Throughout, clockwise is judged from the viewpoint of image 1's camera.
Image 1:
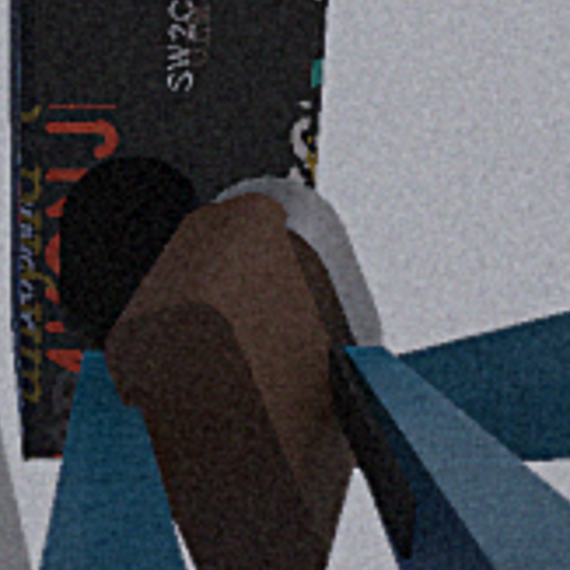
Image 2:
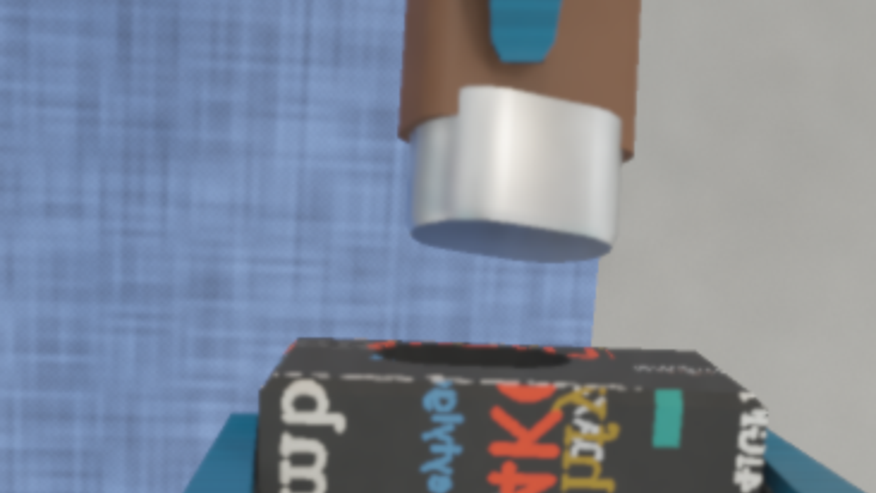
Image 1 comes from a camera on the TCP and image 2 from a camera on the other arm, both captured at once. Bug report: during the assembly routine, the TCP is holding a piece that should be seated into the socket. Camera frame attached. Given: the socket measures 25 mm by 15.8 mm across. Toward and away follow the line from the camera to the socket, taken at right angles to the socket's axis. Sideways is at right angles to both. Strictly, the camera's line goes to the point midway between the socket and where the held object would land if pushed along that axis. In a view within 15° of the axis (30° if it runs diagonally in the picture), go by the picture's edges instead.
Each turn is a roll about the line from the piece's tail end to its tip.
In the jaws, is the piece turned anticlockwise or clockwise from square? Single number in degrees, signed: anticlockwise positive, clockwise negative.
24
